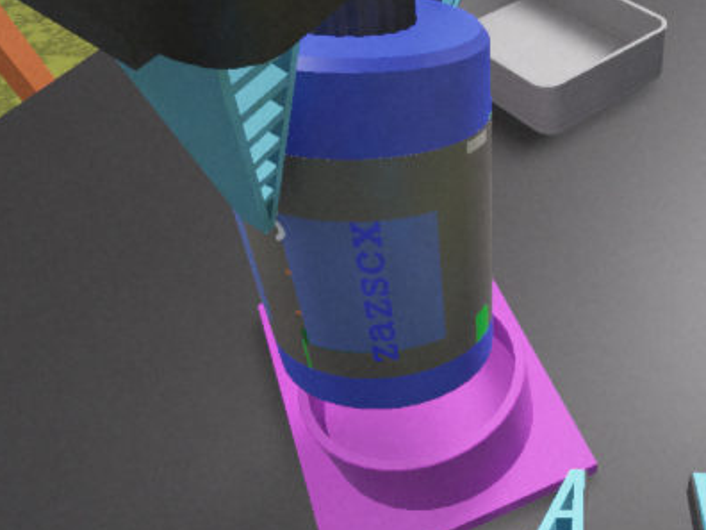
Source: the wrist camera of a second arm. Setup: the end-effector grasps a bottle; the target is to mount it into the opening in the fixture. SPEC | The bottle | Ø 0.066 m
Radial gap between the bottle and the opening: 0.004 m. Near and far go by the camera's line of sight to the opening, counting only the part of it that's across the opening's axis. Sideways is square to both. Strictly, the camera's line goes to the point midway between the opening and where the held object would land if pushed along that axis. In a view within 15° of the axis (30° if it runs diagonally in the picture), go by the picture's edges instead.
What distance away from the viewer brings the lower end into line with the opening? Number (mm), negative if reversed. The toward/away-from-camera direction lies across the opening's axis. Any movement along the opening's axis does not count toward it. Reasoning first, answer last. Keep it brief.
Lower end at (391, 343), opening at (412, 368)
Gap along the axis ≈ 20.2 mm
Pushed straight in, it lands at (407, 379)
Its miss has a component of 8.1 px toward the viewer
Scale that way ≈ 2.22 px/mm
Offset = 8.1 / 2.22 = 3.6 mm
Answer: +3.6
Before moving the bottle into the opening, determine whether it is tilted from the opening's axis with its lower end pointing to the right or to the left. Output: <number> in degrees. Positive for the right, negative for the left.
-12
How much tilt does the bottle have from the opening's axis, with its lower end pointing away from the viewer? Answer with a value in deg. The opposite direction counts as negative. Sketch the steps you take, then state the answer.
If it were straight, the bottle would be seen about 42° from end-on
It's seen about 52° from end-on
Its back end leans 52 - 42 = 10° away from the viewer, so its lower end points toward the viewer
Answer: -10
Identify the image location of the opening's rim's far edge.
(381, 299)
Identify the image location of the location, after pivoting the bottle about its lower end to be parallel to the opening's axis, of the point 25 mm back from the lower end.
(367, 290)
